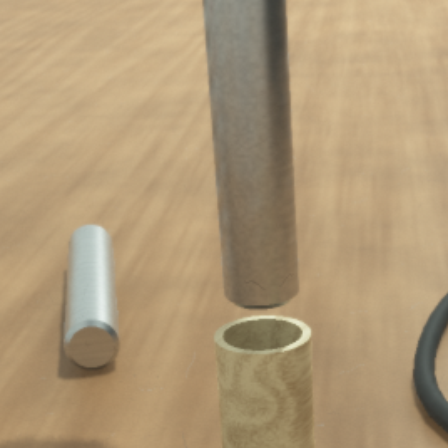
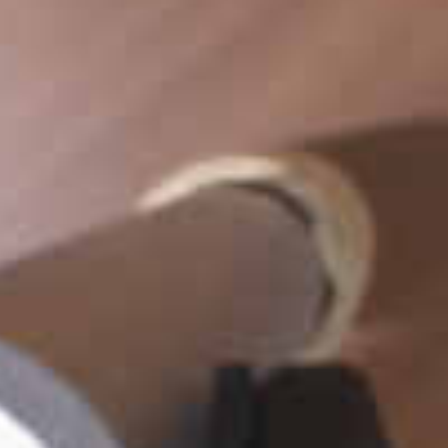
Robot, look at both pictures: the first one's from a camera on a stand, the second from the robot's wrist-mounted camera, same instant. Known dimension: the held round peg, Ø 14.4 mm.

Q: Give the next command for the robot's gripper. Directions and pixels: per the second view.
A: It's lined up and straight, so push it straight in.

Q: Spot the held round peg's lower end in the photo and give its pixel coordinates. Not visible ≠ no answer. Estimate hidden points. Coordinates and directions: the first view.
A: (262, 298)

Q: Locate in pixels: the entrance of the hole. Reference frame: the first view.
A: (262, 334)

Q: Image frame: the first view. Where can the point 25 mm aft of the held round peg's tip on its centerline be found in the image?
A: (254, 169)

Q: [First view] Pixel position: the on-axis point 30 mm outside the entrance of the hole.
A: (254, 182)

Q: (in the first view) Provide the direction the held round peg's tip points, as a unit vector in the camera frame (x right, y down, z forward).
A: [0.04, 0.91, 0.41]

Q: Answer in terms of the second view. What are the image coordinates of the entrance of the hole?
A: (237, 278)

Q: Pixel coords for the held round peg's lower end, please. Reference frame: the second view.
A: (225, 283)

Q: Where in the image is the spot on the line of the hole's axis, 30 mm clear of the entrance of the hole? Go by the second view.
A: (184, 323)

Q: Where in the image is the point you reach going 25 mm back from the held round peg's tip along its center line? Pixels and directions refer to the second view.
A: (180, 324)

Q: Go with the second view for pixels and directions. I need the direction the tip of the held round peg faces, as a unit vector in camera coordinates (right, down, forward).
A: [-0.01, 0.03, 1.00]

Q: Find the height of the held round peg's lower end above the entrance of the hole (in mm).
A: 7.5

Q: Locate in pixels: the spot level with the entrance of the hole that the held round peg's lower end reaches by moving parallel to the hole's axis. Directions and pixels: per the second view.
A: (236, 274)

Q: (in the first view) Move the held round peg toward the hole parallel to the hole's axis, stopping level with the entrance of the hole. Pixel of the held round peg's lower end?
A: (264, 334)

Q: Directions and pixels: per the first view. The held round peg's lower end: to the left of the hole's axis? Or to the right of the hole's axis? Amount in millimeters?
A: 0.3 mm right
